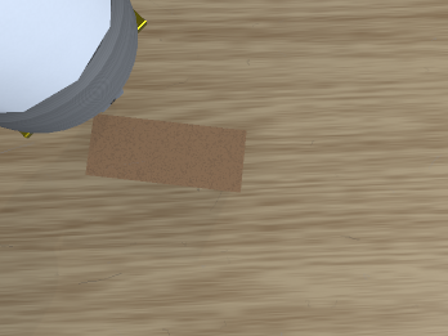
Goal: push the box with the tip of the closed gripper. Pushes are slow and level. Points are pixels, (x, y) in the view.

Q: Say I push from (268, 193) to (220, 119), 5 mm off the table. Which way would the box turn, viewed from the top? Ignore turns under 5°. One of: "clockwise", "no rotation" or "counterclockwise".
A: counterclockwise
